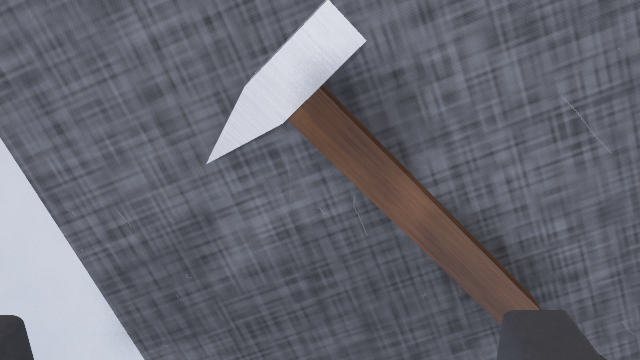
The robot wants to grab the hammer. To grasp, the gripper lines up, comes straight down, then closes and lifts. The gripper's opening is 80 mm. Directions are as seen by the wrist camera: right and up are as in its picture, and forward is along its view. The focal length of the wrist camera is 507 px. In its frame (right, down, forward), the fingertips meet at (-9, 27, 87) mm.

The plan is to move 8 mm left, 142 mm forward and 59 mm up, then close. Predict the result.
It's held firmly, and lifts cleanly.

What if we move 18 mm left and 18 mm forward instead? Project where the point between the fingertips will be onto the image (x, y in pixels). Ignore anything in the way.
(188, 312)

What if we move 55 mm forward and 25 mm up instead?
(286, 189)
